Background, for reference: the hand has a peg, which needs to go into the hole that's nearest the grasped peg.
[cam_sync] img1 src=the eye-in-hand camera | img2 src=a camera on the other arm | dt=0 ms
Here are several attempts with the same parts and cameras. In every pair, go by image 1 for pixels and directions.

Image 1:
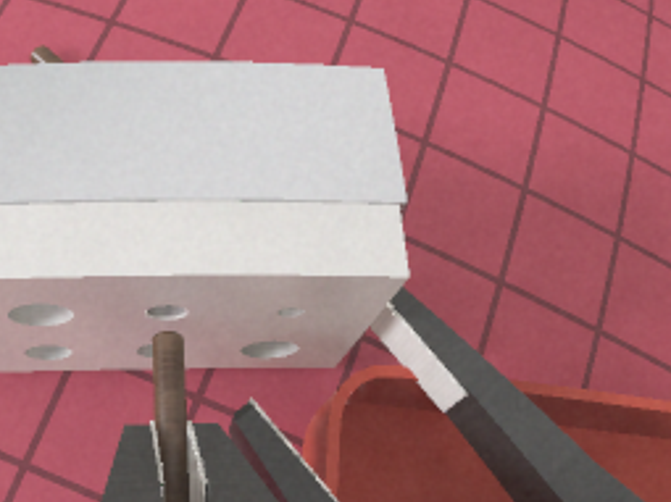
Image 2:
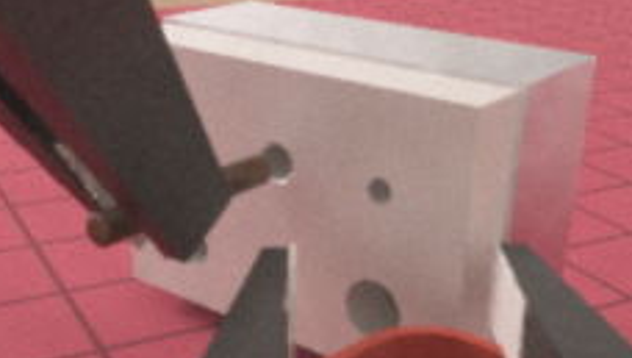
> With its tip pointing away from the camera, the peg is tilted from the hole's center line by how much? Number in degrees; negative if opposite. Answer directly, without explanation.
0.0
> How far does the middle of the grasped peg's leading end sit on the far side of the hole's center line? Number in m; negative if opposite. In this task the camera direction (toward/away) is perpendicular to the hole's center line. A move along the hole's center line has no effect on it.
0.0000
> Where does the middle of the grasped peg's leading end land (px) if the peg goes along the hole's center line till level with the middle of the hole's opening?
(166, 312)

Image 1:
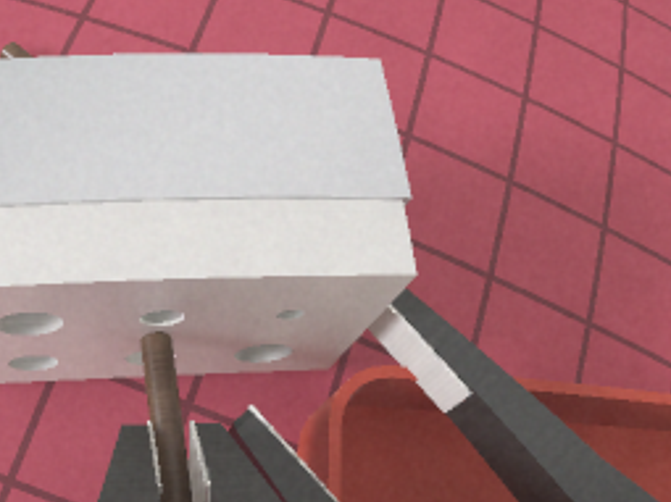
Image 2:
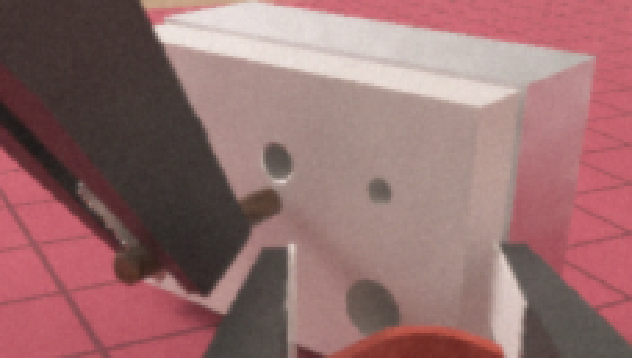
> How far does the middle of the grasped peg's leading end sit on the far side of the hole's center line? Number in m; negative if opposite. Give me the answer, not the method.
0.0073
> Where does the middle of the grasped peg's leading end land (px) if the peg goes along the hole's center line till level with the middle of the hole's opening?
(155, 332)

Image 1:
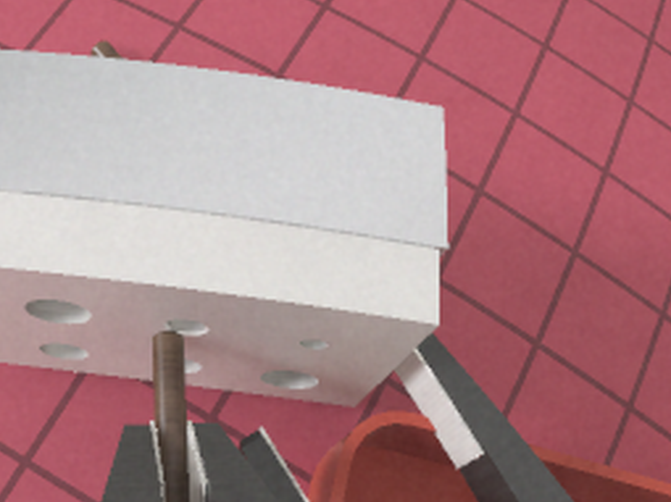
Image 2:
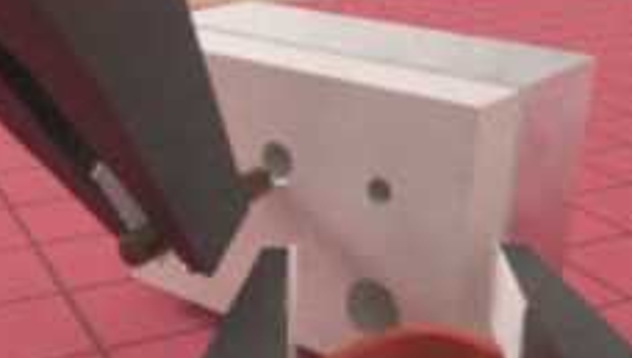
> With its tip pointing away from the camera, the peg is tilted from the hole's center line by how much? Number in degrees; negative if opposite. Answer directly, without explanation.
-0.6
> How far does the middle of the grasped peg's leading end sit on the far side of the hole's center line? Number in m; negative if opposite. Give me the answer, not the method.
0.0038
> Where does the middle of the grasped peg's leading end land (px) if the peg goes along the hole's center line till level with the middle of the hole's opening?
(167, 332)

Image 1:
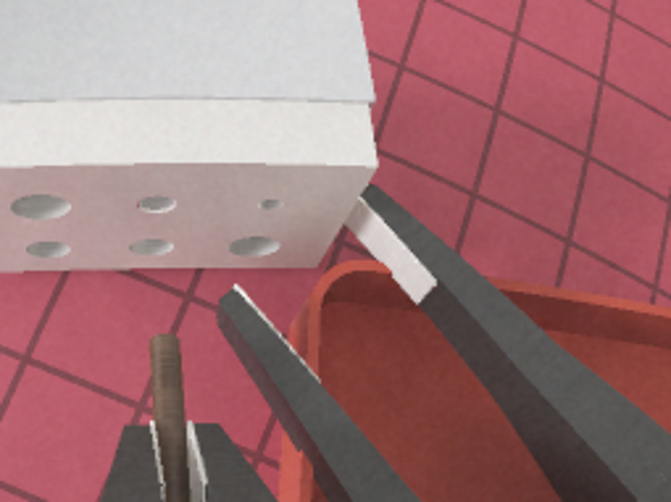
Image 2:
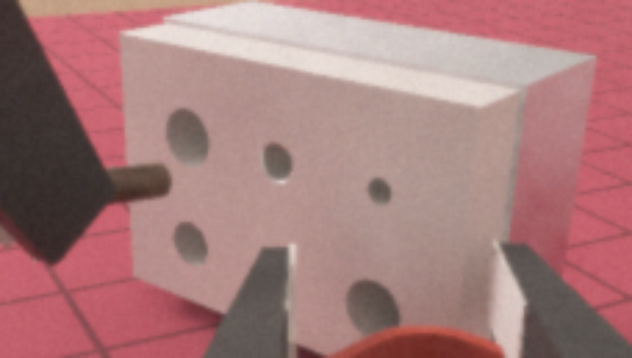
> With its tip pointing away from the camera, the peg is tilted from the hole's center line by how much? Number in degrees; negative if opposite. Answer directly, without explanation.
10.0
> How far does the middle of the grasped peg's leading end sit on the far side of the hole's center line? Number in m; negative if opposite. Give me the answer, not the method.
-0.0045
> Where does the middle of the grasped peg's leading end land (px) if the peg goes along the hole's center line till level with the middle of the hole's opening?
(157, 194)

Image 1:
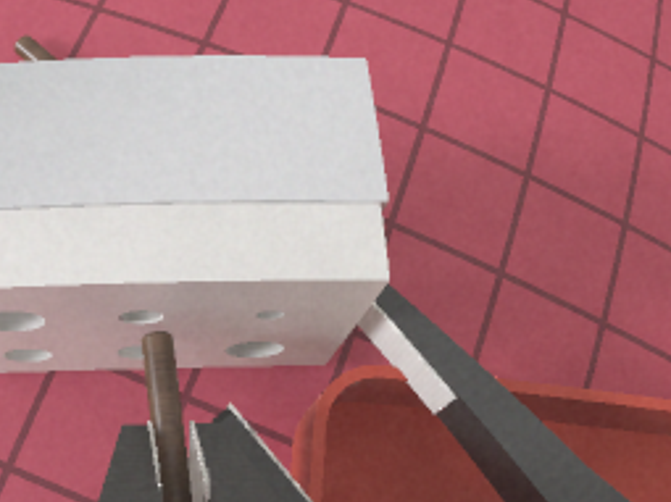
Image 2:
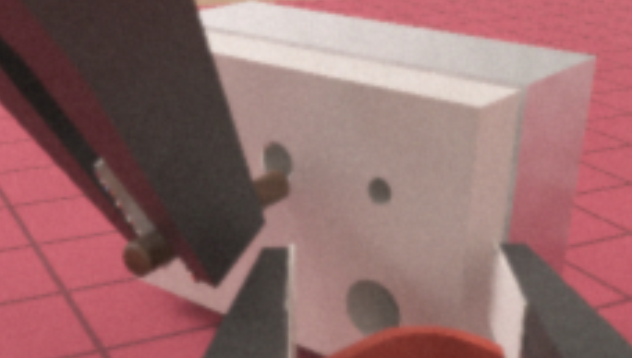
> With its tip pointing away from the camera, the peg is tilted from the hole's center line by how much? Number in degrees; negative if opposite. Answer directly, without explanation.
-1.5
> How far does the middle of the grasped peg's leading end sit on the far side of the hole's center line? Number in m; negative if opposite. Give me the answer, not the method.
0.0029
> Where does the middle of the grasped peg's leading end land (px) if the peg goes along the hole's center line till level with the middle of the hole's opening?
(156, 321)

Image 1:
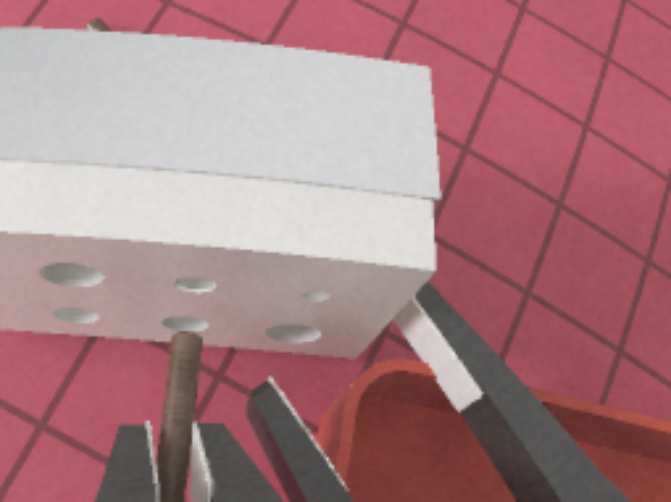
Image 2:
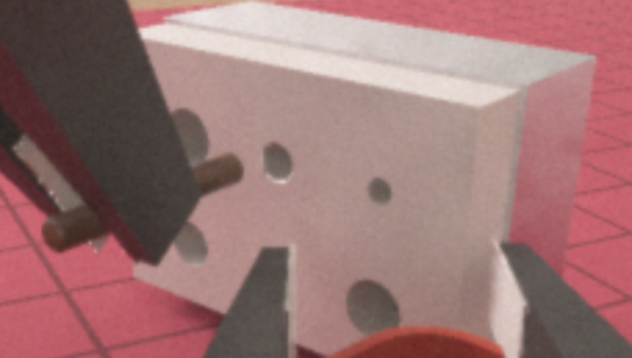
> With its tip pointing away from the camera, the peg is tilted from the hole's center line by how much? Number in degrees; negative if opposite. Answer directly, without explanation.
-1.7
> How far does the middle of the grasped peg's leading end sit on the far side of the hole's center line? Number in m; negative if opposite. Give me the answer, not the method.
-0.0017
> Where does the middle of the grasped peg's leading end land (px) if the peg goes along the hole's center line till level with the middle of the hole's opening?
(190, 281)
